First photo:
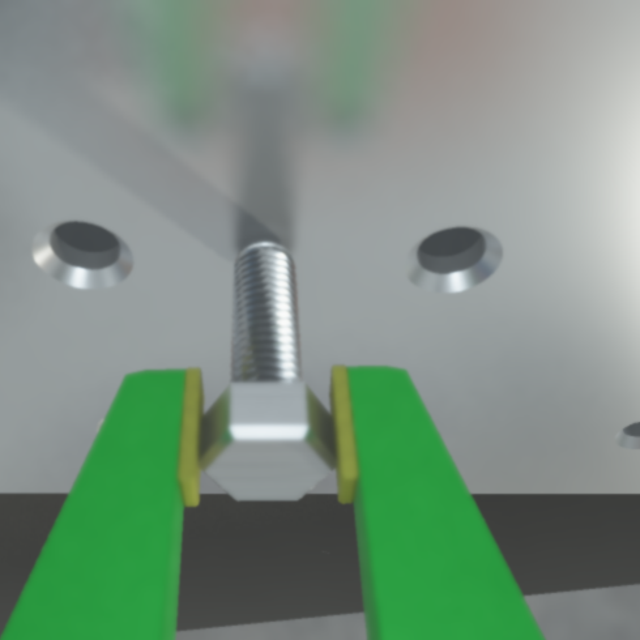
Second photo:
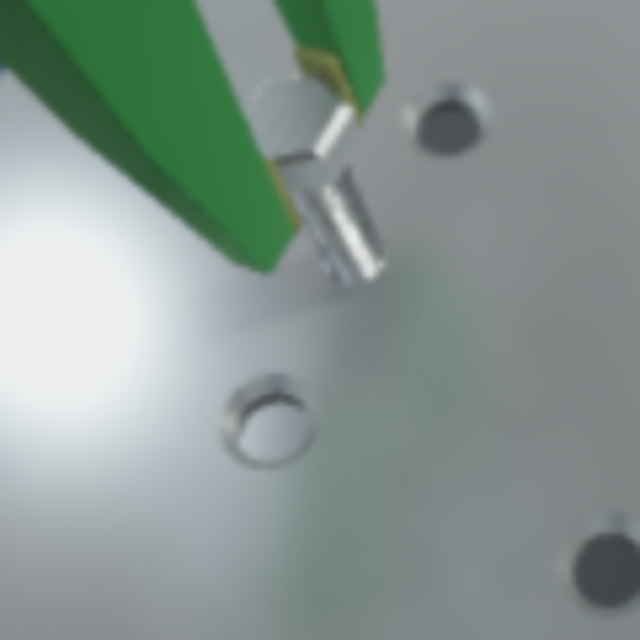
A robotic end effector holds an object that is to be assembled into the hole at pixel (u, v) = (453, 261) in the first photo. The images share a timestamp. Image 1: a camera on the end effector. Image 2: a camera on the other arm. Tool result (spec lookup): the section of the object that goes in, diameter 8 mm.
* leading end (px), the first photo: (264, 265)
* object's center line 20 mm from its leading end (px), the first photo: (266, 385)
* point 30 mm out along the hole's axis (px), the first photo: (492, 471)
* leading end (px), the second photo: (356, 260)
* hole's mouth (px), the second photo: (447, 120)
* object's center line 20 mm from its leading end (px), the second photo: (314, 171)
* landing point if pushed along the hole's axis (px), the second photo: (358, 265)
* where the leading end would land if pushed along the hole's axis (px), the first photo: (264, 256)
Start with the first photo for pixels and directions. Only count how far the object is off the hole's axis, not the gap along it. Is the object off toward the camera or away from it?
toward
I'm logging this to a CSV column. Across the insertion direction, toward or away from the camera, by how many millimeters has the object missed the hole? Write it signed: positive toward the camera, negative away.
4.9
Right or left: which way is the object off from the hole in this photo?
It's off to the left.
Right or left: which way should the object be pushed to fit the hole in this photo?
It should be pushed to the right.
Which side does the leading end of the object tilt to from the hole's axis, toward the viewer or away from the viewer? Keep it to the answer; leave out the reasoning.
away
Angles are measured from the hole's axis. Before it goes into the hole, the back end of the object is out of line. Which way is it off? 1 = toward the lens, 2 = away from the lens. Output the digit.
1
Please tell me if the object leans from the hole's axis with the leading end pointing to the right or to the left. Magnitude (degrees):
2 degrees left
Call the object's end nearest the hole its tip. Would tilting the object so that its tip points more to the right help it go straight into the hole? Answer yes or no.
yes
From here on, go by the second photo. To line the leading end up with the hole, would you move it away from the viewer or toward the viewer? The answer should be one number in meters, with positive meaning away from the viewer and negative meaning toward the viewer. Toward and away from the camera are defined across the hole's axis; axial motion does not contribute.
0.0188
